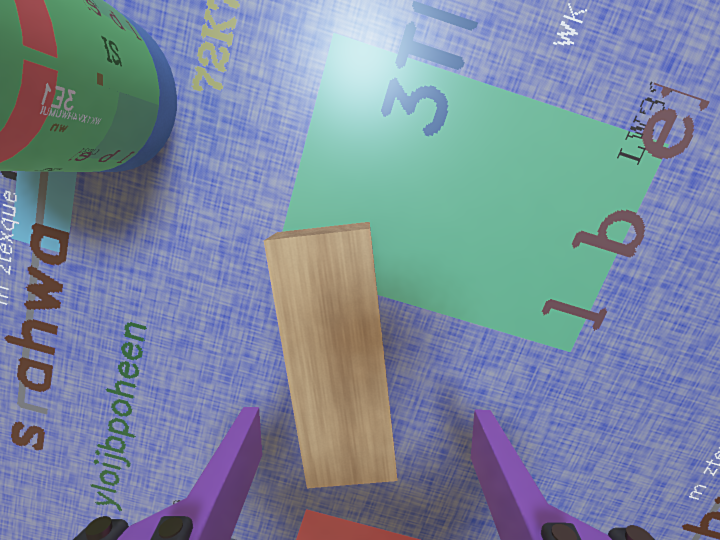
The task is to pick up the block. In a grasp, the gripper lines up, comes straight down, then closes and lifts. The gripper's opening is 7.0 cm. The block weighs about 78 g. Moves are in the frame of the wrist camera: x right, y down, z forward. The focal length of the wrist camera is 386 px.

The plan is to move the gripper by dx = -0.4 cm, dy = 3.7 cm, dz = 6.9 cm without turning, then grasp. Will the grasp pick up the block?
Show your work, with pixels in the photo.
Open fingertips: (288, 447) and (425, 449)
Their height above the table: 1.1 cm
Way in: clear.
The fingers overlap it by 1.3 cm from their tips.
Width at the pads: 4.6 cm
Once gripped, the pads press on it about 5° from head-on.
Weight: about 78 g
Center of mass: (337, 357), 5.2 cm horizontally from the middle of where it's gripped
The pads can hold that.
Answer: Yes
